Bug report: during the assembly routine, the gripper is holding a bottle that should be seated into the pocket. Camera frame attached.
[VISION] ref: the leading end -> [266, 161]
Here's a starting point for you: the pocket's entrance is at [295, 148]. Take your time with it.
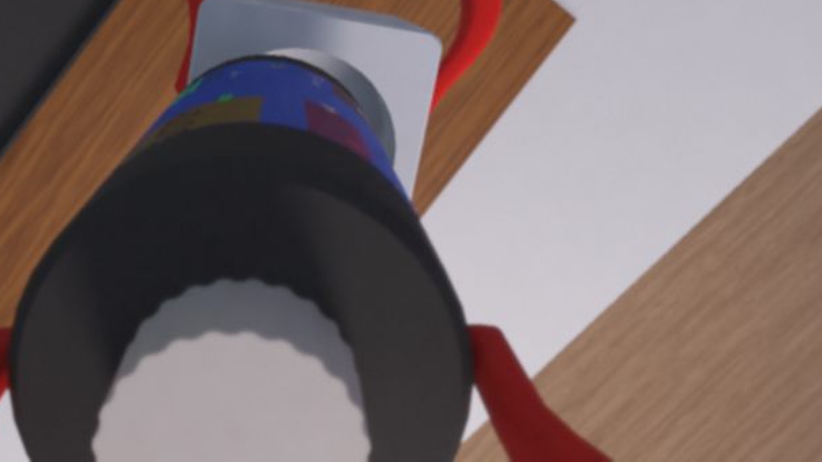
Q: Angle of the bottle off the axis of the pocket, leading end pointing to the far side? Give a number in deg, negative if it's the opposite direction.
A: 0
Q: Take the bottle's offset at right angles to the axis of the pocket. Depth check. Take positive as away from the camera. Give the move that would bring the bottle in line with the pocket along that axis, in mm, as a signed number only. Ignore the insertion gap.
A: +1.2
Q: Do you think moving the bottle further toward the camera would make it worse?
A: Yes
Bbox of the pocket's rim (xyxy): [194, 48, 395, 244]
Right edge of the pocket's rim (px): [395, 152]
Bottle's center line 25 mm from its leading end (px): [262, 191]
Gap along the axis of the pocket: 18.8 mm
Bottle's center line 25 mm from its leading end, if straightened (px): [262, 191]
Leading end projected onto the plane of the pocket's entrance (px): [268, 143]
